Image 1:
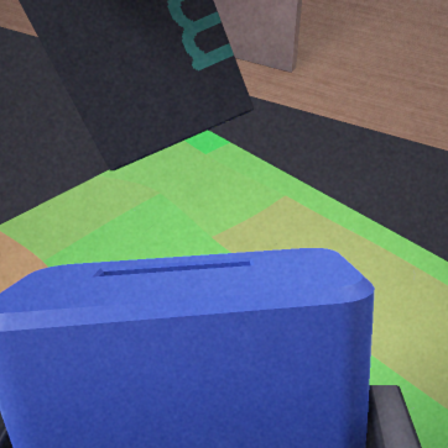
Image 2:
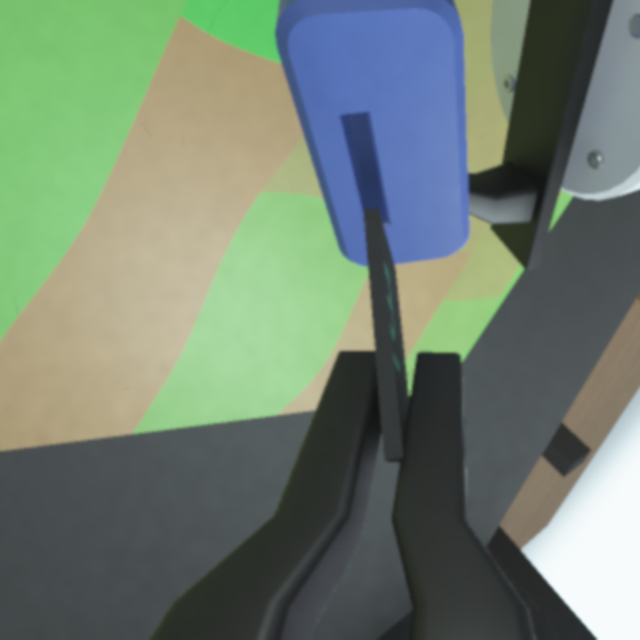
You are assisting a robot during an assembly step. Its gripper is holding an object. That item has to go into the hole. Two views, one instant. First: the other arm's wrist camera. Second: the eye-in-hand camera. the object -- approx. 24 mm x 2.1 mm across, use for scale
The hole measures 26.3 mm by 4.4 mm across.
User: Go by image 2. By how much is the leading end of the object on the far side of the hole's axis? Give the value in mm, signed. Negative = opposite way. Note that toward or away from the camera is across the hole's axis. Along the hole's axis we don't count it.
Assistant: -4.0
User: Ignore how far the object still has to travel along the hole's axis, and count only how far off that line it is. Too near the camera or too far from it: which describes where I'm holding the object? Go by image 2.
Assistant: Too near the camera.
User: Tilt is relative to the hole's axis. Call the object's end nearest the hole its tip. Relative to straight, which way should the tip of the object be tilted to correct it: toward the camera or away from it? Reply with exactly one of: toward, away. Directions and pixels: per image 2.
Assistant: away
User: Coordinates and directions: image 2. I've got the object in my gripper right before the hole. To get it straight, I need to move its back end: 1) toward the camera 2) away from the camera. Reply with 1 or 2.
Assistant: 1
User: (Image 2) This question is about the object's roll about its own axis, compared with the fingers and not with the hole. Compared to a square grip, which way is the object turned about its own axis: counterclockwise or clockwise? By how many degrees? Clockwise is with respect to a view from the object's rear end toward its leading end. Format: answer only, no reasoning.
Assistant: clockwise, 4.6°
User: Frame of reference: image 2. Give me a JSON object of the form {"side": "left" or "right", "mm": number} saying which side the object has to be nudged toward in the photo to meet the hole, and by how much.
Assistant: {"side": "left", "mm": 1.7}
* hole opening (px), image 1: (176,266)
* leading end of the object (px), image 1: (182,140)
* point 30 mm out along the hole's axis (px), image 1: (150,74)
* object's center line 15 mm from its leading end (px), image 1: (134,34)
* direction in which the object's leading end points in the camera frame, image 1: [0.37, 0.85, 0.37]
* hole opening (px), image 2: (366,176)
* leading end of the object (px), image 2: (381,242)
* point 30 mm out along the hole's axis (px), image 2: (374,308)
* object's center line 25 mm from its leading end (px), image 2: (397,408)
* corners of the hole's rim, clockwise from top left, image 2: (339,116), (366,113), (388,224), (366,227)
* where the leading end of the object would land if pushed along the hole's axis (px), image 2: (374,158)
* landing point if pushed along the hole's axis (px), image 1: (197,268)
